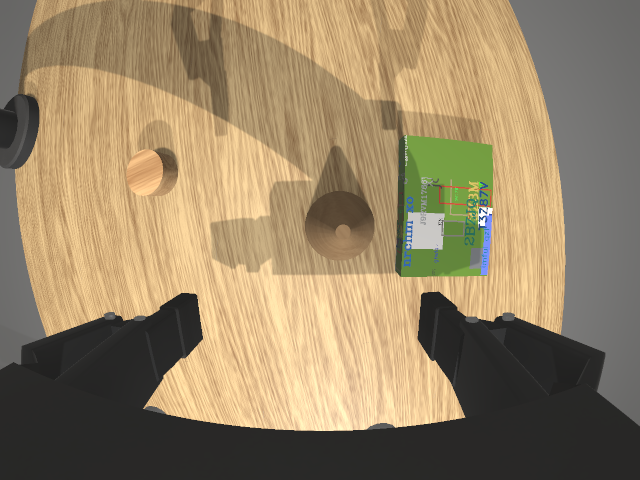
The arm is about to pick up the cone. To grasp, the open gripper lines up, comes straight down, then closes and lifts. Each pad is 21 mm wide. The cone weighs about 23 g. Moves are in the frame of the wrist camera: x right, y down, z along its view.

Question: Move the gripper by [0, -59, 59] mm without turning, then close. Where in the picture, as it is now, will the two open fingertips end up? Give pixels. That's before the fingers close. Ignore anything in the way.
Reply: [233, 204] and [389, 201]

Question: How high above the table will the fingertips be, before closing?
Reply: 31 mm

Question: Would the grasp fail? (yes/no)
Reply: yes

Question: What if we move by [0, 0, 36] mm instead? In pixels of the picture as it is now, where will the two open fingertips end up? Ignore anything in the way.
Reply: [223, 302] and [399, 301]

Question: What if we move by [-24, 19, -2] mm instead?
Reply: [160, 350] and [367, 360]
